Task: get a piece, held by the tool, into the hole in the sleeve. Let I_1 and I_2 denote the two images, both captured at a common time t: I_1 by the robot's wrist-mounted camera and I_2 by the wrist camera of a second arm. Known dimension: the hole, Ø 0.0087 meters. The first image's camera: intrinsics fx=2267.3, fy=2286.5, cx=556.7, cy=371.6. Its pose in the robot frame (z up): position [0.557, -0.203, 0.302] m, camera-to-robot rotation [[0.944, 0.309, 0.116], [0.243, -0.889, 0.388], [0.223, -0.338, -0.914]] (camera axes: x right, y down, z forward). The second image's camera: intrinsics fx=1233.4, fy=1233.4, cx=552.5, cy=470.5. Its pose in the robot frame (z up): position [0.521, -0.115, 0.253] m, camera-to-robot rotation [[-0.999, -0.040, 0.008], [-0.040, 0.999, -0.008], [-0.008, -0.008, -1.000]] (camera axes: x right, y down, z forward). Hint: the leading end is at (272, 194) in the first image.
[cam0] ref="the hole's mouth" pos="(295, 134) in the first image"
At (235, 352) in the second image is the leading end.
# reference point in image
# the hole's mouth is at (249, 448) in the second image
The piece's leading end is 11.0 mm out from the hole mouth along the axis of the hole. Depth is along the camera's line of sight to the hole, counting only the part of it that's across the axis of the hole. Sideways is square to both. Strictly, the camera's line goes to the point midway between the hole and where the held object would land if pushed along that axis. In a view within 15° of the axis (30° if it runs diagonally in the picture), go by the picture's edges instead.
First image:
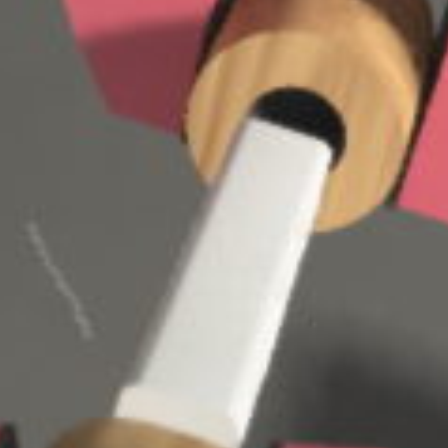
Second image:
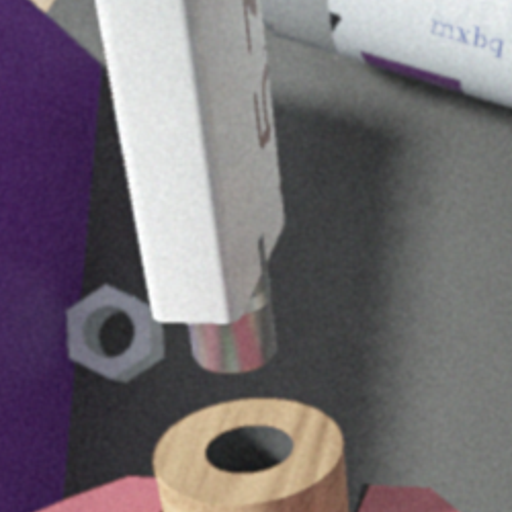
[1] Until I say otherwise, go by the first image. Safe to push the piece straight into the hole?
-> Yes. It's lined up and straight, so slide it straight in.
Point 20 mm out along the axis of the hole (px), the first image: (252, 248)
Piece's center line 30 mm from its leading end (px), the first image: (197, 395)
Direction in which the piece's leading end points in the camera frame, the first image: [0.06, -0.52, 0.85]
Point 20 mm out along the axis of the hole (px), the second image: (223, 265)
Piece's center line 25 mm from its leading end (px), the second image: (198, 88)
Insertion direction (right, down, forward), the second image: [-0.03, 0.81, 0.58]
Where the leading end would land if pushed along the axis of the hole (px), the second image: (249, 448)
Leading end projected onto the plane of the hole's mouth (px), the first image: (295, 134)
